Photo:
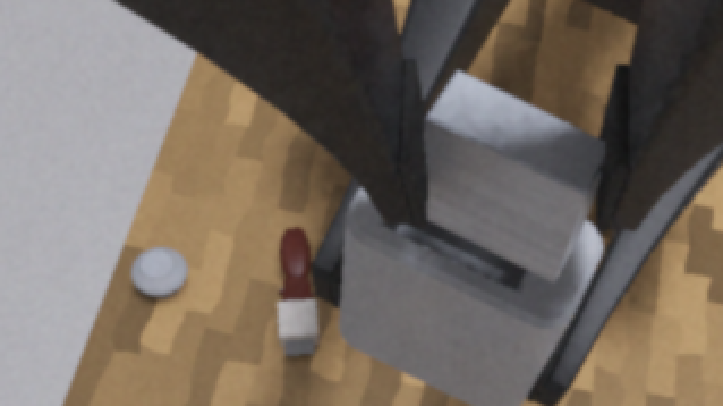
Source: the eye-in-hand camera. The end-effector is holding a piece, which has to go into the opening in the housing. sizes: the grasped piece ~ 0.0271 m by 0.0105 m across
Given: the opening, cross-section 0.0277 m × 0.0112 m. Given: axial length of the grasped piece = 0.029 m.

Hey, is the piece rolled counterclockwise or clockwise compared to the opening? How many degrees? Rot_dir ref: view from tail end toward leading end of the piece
clockwise, 3°
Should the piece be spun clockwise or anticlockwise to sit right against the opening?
anticlockwise
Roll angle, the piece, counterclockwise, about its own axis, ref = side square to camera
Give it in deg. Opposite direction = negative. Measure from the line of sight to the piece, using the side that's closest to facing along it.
-16
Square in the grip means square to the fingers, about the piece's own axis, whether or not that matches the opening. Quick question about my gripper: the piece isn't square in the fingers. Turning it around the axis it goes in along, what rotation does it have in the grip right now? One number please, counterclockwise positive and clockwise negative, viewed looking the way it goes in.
-25°
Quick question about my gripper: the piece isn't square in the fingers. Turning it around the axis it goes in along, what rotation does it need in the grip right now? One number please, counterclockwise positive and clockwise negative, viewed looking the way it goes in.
25°
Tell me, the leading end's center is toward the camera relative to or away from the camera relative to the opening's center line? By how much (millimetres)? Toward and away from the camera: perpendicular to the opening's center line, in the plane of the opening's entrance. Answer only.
toward, 1 mm
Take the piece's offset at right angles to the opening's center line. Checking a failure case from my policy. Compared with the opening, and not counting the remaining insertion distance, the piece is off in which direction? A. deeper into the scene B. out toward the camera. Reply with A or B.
B
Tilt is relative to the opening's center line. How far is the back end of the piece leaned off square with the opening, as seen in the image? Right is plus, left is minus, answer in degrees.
-3°
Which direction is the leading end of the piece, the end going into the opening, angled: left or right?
right
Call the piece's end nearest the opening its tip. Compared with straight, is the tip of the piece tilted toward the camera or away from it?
The tip is tilted 2° away from the camera.
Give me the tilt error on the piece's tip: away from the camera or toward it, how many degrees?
Away from the camera, 2°
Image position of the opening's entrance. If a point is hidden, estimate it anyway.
(462, 232)
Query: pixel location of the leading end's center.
(498, 227)
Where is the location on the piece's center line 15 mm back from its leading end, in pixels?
(509, 182)
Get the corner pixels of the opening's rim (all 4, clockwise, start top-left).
(408, 178), (540, 241), (517, 288), (382, 223)
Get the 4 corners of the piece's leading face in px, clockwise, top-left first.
(447, 176), (575, 239), (552, 281), (422, 215)
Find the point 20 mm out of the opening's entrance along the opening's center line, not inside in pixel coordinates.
(479, 172)
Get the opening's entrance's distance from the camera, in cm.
18.3 cm
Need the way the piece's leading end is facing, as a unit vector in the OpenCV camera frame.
[-0.10, 0.39, 0.92]
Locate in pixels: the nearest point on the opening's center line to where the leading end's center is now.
(468, 212)
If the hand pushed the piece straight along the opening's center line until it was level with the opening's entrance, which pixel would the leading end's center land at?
(492, 247)
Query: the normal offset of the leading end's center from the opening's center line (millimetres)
6 mm
